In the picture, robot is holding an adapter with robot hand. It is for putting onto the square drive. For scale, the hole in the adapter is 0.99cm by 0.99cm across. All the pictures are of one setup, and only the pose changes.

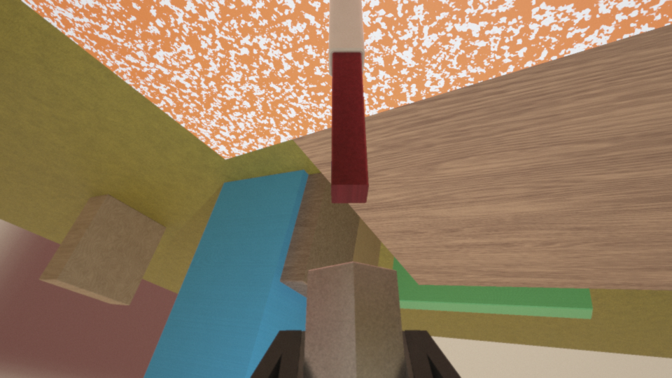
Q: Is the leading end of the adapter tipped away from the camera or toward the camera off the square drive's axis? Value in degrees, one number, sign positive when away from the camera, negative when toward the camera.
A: 0.0
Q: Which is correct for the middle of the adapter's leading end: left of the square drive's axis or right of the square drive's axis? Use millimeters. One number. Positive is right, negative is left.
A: 0.0
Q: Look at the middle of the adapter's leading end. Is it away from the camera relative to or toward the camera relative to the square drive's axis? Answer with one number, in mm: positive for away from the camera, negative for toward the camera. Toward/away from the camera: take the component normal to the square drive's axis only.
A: 0.0
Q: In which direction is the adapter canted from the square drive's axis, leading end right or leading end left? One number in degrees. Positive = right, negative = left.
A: 0.0
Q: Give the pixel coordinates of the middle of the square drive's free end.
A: (349, 194)

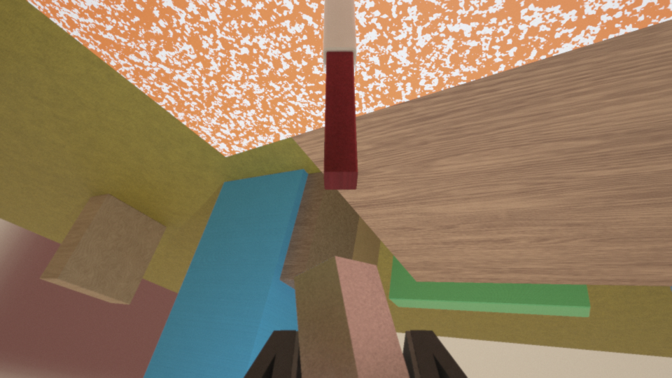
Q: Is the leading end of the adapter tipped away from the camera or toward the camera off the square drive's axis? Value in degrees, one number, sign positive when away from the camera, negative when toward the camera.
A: 17.6
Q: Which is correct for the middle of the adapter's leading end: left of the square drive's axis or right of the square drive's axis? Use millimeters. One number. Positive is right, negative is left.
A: -1.3
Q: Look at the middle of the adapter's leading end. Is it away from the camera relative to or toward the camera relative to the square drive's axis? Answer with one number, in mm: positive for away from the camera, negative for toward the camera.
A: -1.0
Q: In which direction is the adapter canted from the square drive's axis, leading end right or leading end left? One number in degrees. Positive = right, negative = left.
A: -9.0
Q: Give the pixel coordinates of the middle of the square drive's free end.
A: (340, 181)
